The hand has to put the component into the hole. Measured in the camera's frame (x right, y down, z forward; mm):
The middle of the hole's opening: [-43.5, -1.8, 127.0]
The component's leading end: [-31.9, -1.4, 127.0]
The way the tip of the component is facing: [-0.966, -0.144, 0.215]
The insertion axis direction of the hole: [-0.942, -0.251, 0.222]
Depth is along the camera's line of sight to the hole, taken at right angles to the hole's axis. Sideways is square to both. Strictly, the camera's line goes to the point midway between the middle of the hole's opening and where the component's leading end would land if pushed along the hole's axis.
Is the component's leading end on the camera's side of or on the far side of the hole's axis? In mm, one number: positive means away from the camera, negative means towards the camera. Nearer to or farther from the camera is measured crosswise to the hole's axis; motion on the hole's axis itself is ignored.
2.3
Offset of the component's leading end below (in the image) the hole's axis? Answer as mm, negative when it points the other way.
-2.7
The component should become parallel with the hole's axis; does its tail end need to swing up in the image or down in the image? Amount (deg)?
Down, 6.3°
